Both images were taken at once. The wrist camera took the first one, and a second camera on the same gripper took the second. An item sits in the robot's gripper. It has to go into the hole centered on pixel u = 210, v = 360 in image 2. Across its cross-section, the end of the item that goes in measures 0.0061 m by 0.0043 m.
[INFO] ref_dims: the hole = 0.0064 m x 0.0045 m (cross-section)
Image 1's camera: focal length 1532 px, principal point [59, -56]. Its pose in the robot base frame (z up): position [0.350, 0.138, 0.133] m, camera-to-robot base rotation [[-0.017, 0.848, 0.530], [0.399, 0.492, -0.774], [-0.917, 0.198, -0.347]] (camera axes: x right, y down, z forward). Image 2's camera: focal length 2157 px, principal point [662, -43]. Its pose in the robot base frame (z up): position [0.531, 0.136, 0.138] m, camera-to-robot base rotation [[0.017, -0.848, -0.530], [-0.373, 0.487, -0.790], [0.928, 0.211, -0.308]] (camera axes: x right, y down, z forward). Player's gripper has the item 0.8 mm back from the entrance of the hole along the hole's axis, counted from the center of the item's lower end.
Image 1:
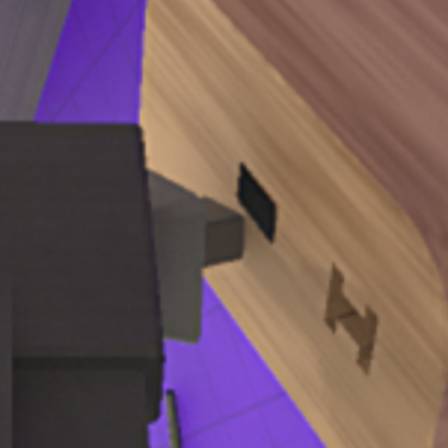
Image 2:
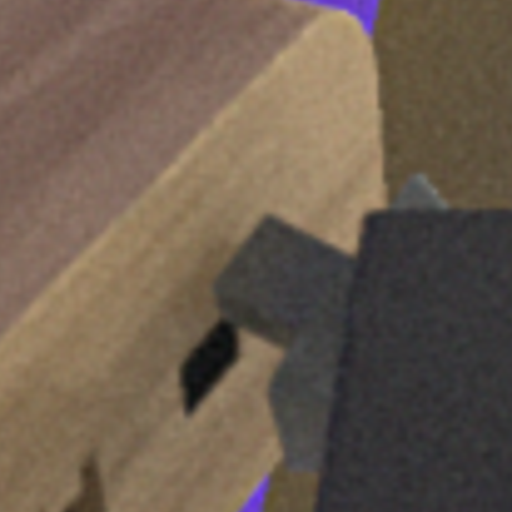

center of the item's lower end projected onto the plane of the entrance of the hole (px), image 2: [232, 260]
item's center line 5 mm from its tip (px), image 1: [178, 236]
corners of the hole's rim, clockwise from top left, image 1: [240, 160], [277, 206], [272, 246], [236, 199]
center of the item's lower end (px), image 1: [225, 227]
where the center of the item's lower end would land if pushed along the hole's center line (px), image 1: [232, 224]
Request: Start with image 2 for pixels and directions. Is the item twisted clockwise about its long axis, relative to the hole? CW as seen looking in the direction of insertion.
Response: no
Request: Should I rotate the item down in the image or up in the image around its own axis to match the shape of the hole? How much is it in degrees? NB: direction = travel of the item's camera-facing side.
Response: up, 19°
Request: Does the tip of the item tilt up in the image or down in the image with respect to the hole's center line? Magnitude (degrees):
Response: up, 10°
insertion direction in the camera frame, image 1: [0.92, -0.20, 0.35]
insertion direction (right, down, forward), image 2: [-0.93, -0.21, 0.31]
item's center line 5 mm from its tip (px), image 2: [311, 299]
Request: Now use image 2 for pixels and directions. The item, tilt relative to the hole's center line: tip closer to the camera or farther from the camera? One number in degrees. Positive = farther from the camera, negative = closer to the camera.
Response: -5
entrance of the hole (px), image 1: [256, 202]
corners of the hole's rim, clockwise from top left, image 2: [235, 301], [241, 355], [186, 421], [178, 366]
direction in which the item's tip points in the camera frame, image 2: [-0.88, -0.40, 0.26]
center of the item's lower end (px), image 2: [243, 264]
